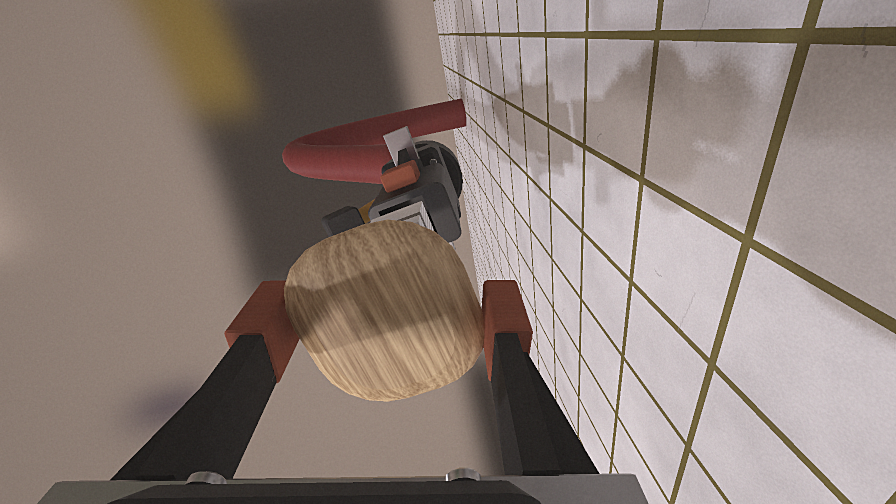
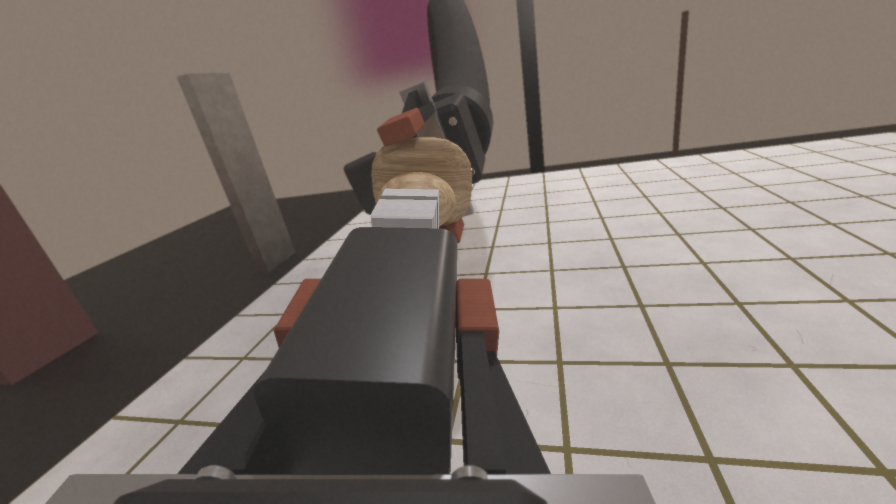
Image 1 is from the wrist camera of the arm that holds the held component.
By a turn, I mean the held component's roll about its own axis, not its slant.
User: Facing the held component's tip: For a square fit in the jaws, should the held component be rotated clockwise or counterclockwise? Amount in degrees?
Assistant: counterclockwise, 21.0°
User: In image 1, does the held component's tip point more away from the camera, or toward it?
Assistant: away
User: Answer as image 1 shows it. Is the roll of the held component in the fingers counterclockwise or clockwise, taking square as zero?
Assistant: counterclockwise
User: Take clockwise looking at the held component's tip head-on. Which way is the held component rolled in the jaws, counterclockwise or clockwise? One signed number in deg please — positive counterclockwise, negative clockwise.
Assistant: -21.0
